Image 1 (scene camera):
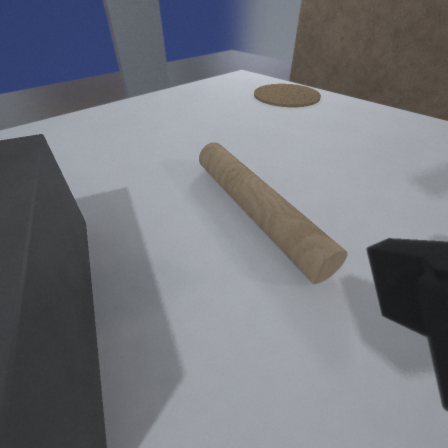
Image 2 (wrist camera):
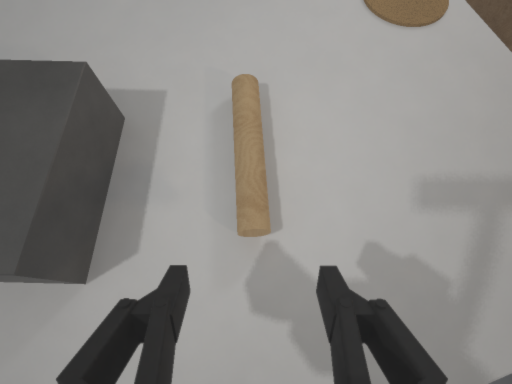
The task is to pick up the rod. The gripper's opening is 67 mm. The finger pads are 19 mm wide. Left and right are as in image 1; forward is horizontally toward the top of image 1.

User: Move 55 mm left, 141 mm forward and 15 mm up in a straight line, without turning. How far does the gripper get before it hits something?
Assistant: All the way
